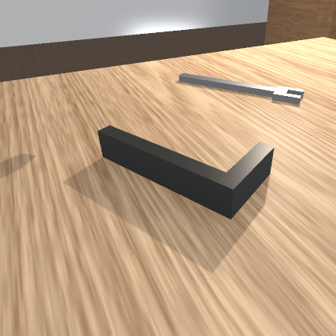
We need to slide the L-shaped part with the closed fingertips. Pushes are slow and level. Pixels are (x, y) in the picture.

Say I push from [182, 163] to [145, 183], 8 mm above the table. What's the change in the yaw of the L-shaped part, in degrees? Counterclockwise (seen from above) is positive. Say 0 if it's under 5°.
20
